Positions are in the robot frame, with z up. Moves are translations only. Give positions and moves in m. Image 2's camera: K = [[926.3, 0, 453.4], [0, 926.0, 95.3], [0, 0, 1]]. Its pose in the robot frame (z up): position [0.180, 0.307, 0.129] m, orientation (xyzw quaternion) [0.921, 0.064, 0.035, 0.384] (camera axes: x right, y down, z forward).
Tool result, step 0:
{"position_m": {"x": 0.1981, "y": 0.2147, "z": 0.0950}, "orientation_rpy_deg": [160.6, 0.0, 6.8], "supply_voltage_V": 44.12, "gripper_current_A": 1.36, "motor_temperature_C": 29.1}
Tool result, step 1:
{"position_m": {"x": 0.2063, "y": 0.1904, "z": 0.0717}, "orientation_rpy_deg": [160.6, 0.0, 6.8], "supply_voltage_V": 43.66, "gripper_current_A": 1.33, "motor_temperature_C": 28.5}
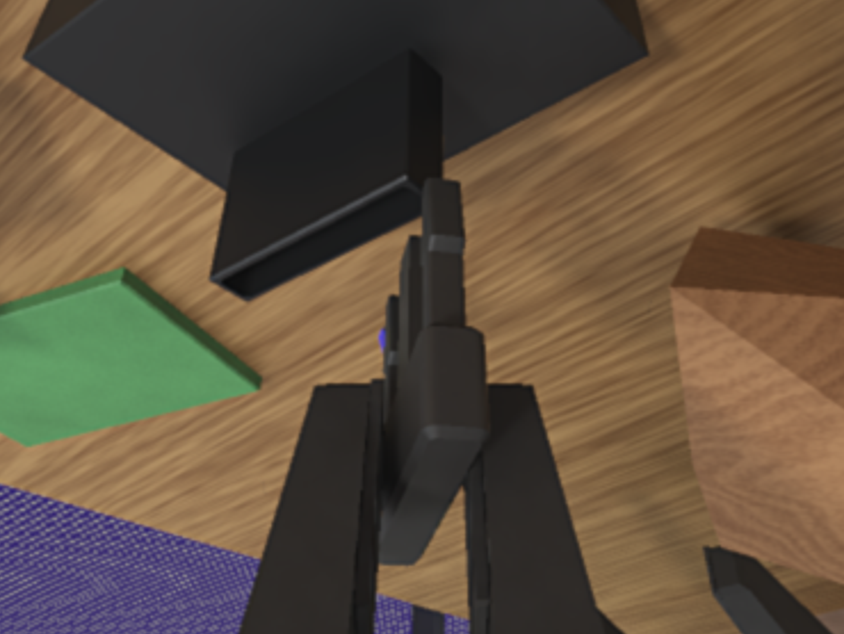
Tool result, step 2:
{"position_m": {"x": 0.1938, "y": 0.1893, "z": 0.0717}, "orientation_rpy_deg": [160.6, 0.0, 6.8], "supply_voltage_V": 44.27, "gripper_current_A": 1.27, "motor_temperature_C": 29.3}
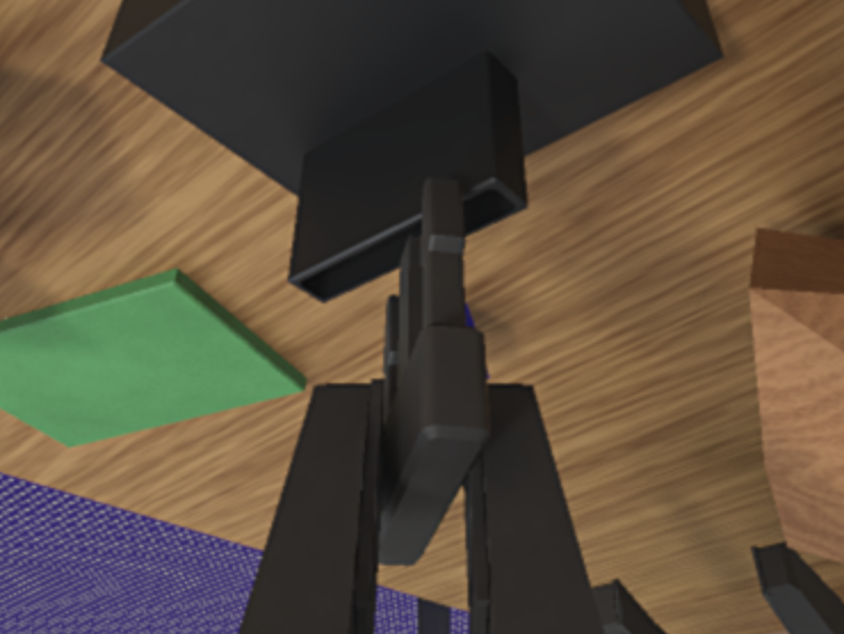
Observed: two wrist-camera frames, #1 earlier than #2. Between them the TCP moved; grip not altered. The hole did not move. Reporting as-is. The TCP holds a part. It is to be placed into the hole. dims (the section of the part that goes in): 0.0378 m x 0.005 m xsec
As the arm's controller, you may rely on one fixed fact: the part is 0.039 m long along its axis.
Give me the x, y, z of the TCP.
{"x": 0.1938, "y": 0.1893, "z": 0.0717}

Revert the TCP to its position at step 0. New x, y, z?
{"x": 0.1981, "y": 0.2147, "z": 0.0950}

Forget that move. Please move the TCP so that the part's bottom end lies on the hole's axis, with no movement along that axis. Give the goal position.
{"x": 0.1911, "y": 0.1888, "z": 0.0717}

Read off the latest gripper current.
1.27 A
